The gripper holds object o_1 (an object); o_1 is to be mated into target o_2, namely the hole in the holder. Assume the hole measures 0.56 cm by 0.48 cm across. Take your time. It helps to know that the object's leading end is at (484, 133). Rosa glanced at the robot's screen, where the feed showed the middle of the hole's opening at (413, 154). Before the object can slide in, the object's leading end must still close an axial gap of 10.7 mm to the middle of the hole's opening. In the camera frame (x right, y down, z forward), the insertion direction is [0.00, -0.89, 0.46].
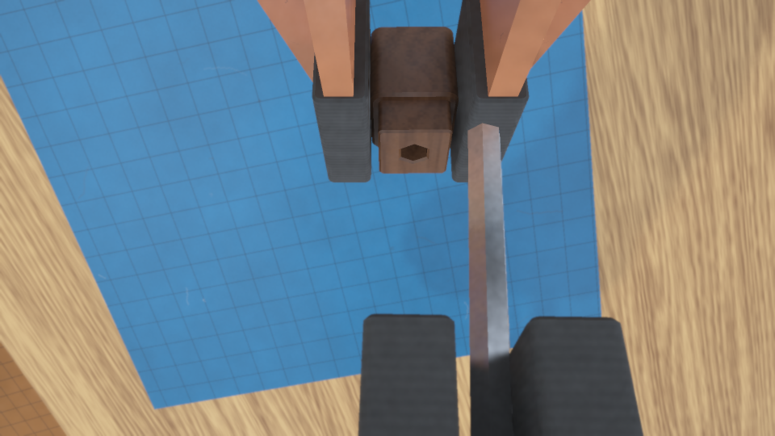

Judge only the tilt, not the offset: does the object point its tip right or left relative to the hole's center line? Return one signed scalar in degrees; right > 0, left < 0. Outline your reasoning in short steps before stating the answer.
Tip at (484, 133)
30 mm back along its center line: (489, 337)
If it were straight, that would be at (505, 343)
The difference has a component of 17.0 px left
At about 8.86 px/mm, that's 17.0 / 8.86 = 1.9 mm
Its rear end leans asin(1.9 / 30) = 4° that way, so its tip points right
Answer: 4

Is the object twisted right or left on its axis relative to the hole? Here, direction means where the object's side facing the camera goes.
left

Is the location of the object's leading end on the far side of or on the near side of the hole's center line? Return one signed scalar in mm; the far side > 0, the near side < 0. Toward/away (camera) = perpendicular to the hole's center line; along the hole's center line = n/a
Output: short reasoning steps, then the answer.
Tip at (484, 133), hole at (413, 154)
Gap along the axis ≈ 10.7 mm
Pushed straight in, it lands at (478, 75)
Its miss has a component of 72.9 px to the near side
Scale that way ≈ 3.7 px/mm
Offset = 72.9 / 3.7 = 19.7 mm
Answer: -19.7

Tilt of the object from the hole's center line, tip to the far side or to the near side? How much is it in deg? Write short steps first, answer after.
If it were straight, the object would be seen about 54° from end-on
It's seen about 50° from end-on
Its rear end leans 54 - 50 = 4° to the near side, so its tip points to the far side
Answer: far side, 4 deg
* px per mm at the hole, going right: 5.4
